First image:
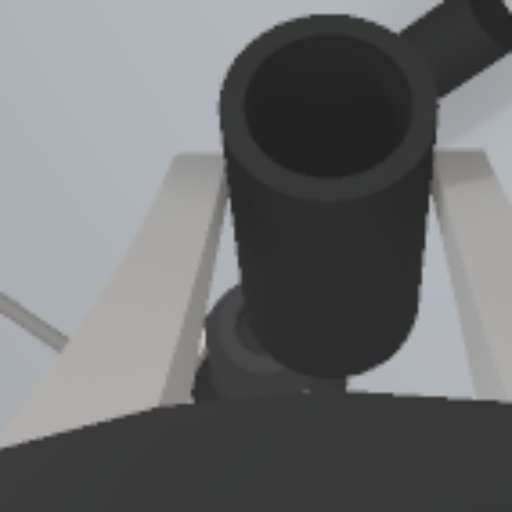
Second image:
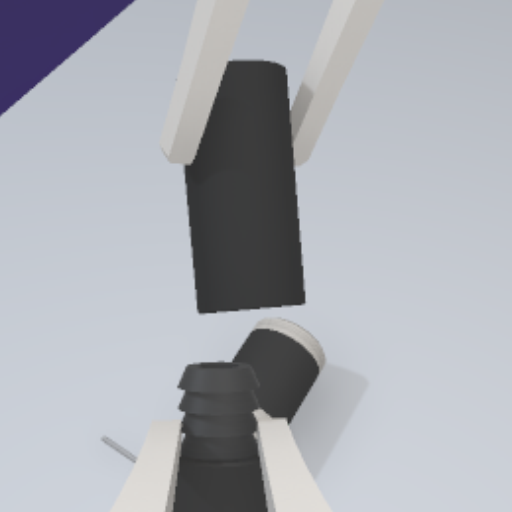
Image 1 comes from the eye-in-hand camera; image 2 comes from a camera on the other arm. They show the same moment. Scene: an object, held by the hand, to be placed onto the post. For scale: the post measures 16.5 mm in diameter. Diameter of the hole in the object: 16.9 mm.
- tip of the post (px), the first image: (266, 325)
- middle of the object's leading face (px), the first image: (331, 297)
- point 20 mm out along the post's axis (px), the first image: (264, 273)
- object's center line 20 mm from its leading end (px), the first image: (330, 223)
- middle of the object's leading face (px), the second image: (251, 309)
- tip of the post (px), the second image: (218, 365)
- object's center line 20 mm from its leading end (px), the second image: (242, 209)
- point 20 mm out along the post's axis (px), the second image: (217, 264)
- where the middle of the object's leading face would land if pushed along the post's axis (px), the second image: (252, 362)
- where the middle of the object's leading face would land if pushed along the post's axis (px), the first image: (329, 324)

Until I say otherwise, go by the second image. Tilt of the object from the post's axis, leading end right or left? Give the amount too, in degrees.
4.6° right

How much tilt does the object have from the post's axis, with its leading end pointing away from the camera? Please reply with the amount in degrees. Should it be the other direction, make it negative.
-3.9

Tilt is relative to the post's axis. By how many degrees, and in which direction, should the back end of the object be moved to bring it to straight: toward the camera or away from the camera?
3.9°, toward the camera

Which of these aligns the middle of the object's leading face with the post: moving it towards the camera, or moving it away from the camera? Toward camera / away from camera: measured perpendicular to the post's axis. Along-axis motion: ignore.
towards

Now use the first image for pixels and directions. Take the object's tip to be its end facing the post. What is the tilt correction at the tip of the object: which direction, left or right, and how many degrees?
Left, 1.9°
